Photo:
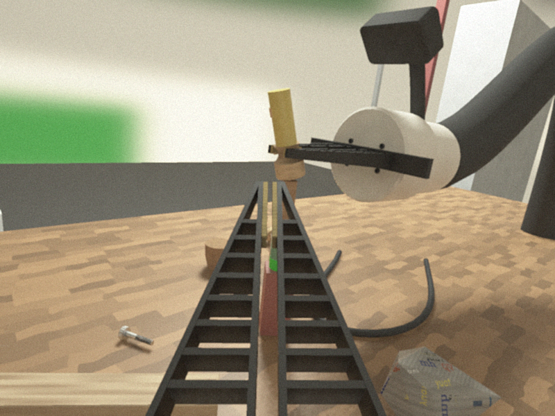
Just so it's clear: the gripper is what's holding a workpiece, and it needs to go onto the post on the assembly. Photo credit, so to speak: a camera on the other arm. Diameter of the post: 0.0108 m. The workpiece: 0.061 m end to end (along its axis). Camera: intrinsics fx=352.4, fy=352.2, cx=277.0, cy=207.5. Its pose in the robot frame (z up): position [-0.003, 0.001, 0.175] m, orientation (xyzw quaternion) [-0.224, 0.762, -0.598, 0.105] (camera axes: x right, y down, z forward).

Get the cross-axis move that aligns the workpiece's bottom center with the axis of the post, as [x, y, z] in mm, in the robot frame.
[-0.1, -0.2, 0.0]
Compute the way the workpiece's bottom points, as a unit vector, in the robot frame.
[-0.16, -0.24, -0.96]
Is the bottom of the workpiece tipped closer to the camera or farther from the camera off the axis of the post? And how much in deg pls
9° farther
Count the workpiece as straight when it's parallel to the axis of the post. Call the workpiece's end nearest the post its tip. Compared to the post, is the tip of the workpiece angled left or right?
Right.
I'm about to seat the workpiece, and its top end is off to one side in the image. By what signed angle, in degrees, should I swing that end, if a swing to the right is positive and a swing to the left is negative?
14°
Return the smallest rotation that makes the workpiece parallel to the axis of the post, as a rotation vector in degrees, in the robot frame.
[14, -9, 0]
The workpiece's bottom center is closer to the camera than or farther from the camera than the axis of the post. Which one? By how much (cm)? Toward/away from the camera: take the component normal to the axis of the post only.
Unclear from this view: probably between 0.5 cm closer and 1.2 cm farther. I'd look again from closer, or from another side.
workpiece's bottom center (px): (290, 175)
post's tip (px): (290, 180)
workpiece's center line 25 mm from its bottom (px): (286, 142)
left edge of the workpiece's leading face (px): (276, 177)
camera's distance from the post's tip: 26.6 cm
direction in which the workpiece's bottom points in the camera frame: [0.15, 0.91, 0.39]
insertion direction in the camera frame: [-0.11, 0.96, 0.26]
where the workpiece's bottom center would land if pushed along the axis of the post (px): (290, 180)
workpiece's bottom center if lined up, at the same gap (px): (291, 175)
